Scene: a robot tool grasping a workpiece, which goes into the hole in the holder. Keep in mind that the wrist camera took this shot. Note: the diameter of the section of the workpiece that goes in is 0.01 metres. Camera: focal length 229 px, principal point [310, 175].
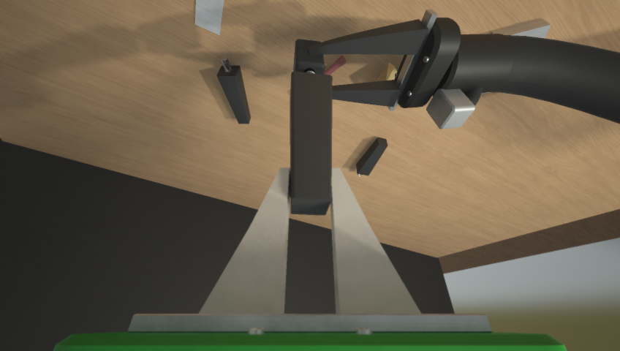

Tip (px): [310, 76]
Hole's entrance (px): [309, 74]
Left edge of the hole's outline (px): [302, 75]
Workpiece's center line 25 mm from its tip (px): [310, 96]
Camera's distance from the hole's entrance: 20.5 cm
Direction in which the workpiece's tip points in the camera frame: [0.00, -0.84, 0.55]
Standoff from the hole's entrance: 5 mm
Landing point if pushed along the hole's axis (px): [309, 72]
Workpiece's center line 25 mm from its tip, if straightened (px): [311, 95]
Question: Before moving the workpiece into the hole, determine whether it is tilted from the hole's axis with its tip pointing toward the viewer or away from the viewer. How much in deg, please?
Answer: 2° toward
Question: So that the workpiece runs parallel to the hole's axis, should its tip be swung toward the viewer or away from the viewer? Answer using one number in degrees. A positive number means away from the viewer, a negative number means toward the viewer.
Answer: +2
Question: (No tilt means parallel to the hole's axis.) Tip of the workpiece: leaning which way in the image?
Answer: Right
